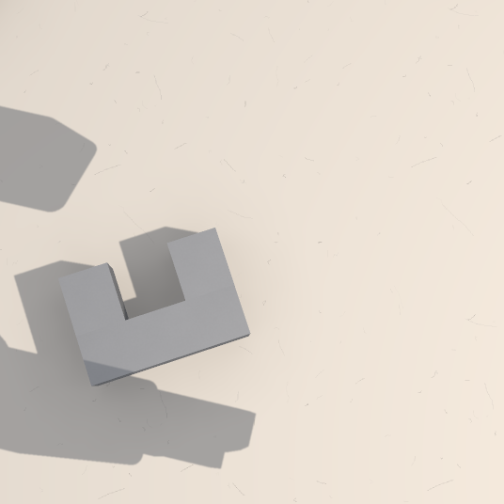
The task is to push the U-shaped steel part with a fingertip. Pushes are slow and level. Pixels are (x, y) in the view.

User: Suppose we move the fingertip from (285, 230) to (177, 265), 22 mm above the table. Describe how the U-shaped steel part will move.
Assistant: It slides, and turns counterclockwise by about 20° (seen from above).
